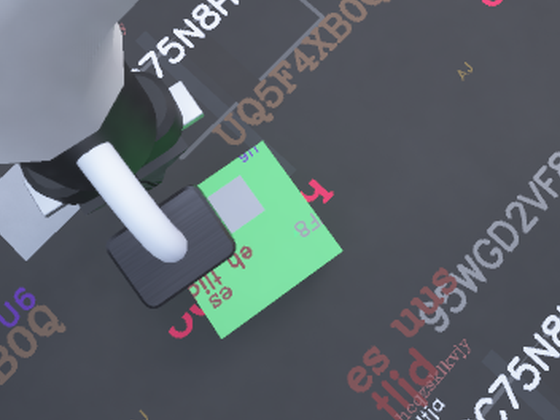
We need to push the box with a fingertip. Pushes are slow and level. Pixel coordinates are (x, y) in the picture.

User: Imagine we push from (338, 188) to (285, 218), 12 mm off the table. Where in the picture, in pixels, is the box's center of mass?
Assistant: (244, 239)

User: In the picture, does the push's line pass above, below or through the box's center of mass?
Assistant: Through it

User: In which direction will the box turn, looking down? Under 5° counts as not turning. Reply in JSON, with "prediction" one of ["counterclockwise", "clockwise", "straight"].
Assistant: {"prediction": "straight"}
